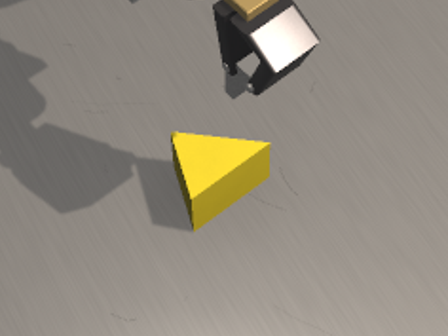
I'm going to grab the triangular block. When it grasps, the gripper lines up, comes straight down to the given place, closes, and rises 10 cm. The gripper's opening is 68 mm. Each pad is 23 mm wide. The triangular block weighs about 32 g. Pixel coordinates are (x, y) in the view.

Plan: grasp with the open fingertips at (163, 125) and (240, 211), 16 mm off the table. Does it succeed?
Yes
